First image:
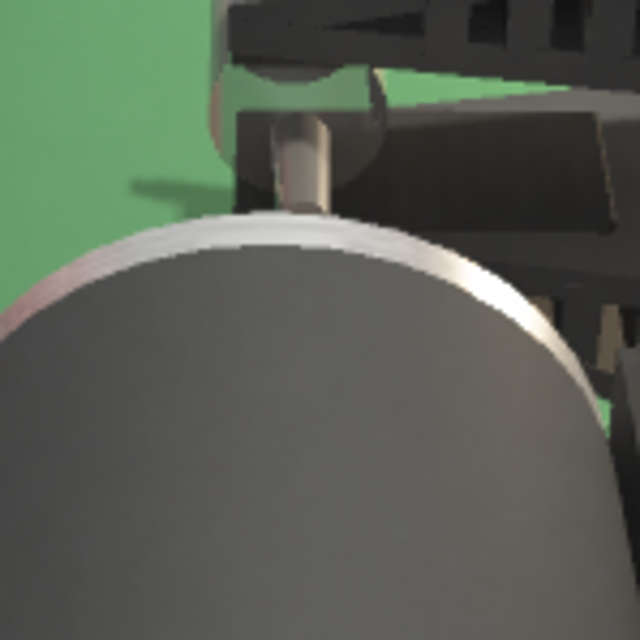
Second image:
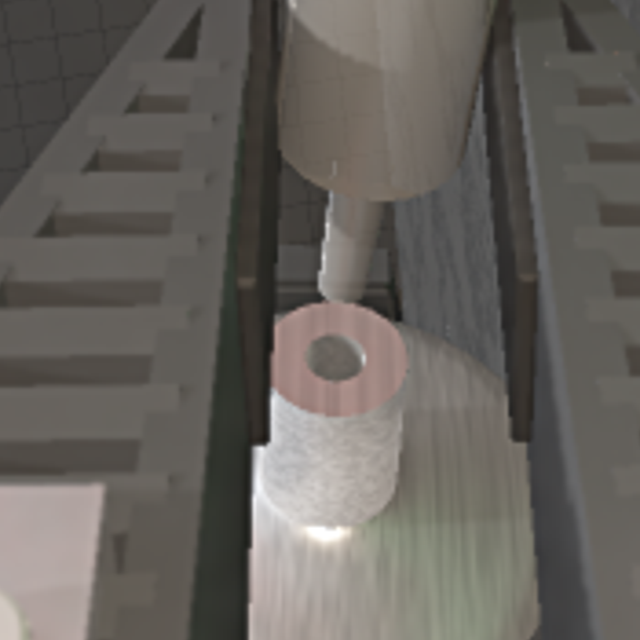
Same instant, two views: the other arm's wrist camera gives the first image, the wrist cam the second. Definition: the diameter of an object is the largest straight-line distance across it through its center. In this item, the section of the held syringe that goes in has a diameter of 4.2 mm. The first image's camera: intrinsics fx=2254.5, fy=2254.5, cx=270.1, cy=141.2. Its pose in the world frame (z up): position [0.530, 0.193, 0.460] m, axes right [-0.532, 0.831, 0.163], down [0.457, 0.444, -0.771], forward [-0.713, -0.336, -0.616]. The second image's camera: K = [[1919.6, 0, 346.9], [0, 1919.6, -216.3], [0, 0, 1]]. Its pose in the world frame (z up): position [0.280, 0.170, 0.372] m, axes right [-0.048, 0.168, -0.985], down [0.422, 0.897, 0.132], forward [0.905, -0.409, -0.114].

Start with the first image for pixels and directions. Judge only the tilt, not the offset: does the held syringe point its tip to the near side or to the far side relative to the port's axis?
near side

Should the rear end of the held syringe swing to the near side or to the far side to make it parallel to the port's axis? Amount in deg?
4° to the near side

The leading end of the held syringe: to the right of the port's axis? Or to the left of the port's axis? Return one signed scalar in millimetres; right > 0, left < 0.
2

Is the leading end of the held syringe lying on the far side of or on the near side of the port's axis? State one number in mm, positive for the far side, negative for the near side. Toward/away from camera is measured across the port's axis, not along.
0

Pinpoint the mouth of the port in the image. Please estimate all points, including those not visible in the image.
(270, 312)

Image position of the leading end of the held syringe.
(303, 222)

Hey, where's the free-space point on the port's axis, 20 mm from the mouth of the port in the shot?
(270, 142)

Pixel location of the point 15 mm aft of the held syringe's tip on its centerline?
(298, 118)

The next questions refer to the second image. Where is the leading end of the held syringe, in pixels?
(342, 287)

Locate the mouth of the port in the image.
(335, 357)

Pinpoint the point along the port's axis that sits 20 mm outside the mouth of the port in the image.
(347, 165)

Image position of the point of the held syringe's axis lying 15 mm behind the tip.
(368, 132)

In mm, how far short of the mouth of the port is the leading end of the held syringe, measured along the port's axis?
10 mm

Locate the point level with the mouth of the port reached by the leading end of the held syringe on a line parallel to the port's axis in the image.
(336, 381)

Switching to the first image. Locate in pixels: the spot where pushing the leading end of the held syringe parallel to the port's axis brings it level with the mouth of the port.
(305, 314)
